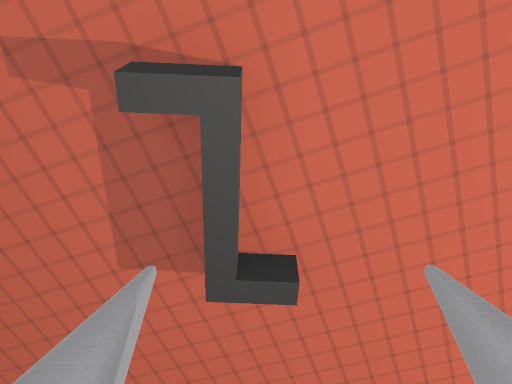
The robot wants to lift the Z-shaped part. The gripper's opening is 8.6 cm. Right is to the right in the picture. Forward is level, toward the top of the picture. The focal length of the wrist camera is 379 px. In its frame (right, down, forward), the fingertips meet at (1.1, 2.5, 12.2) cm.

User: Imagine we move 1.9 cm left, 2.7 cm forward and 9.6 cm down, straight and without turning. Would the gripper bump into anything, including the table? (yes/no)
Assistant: no

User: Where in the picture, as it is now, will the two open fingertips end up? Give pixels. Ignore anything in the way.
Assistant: (157, 106) and (326, 104)
